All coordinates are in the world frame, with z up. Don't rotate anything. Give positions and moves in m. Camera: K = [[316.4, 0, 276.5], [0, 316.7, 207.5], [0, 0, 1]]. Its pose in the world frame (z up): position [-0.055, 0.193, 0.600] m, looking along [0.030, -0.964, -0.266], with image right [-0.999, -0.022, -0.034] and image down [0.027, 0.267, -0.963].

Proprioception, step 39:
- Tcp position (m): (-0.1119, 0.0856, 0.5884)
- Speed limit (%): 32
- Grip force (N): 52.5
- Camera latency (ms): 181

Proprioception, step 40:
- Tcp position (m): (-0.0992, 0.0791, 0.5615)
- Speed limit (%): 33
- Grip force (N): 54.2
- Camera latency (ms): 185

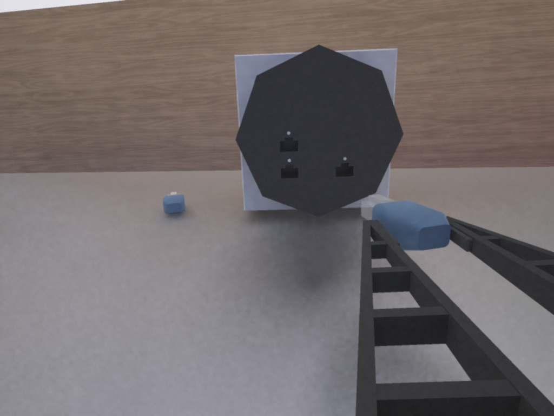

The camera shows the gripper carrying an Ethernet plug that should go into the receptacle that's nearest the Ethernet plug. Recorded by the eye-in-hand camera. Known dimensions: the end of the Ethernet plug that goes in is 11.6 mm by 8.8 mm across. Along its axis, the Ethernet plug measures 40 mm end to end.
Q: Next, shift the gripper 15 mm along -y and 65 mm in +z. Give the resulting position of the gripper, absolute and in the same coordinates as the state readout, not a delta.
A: (-0.0992, 0.0641, 0.6265)
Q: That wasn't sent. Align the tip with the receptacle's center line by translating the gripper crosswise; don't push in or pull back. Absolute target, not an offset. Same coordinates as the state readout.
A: (-0.1009, 0.0791, 0.5649)
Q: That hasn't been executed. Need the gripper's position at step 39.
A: (-0.1119, 0.0856, 0.5884)
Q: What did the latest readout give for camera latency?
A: 185 ms
